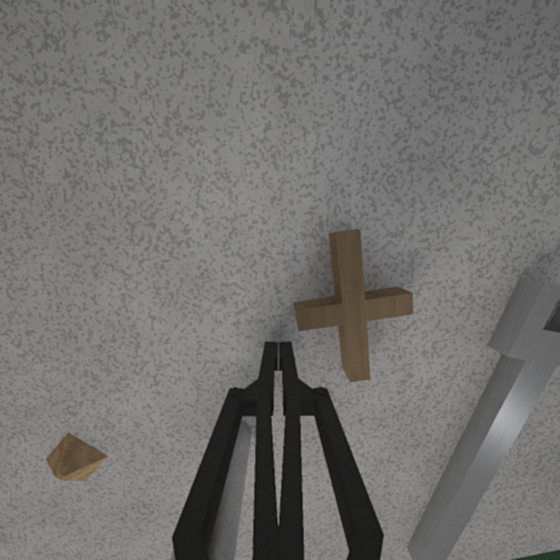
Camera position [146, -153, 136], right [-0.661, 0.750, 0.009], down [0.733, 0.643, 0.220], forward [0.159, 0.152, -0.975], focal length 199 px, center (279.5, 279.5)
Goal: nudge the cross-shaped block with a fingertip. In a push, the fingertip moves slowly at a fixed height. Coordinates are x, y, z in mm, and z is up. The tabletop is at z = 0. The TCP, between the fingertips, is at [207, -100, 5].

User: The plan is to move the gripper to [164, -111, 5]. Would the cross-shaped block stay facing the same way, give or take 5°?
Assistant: No.

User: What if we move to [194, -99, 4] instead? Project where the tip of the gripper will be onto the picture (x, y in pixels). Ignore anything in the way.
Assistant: [291, 336]
